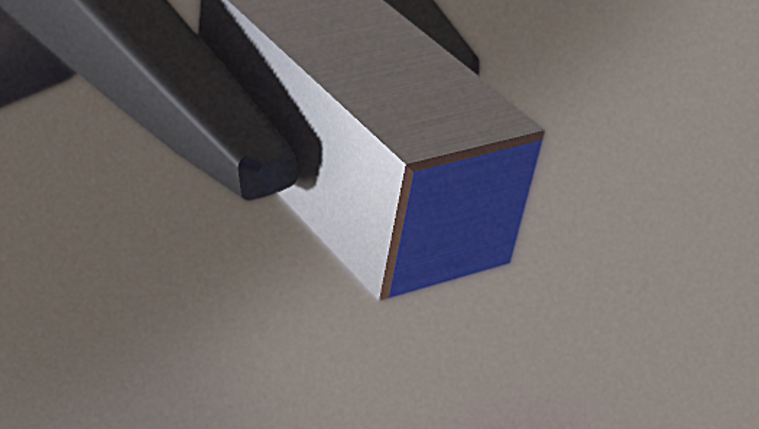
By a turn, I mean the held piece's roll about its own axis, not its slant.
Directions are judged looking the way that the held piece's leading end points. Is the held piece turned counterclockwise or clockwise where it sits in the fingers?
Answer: Counterclockwise

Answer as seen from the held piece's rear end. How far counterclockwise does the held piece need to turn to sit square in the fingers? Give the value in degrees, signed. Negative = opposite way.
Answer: -12.8

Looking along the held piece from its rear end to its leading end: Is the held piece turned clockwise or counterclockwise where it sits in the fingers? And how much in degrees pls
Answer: 12.8° counterclockwise

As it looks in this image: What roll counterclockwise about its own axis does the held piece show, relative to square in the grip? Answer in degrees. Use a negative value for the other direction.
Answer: -12.8
